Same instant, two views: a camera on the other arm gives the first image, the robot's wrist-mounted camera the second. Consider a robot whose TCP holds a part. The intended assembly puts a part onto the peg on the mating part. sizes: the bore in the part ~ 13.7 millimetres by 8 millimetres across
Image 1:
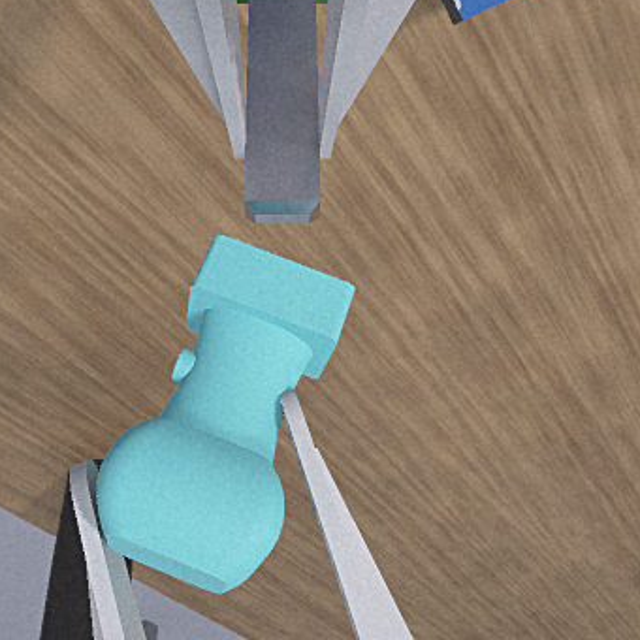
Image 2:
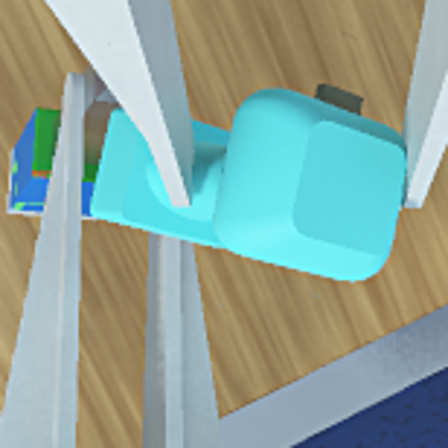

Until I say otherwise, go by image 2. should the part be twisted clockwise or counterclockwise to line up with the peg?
counterclockwise
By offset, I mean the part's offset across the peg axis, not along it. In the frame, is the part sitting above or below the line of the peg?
Below
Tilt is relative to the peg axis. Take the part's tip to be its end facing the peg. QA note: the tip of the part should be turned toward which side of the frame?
Right
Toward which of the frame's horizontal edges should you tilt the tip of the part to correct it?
Toward the bottom edge
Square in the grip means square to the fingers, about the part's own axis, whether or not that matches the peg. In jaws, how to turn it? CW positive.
-15°
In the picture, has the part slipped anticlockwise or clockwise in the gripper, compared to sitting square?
clockwise
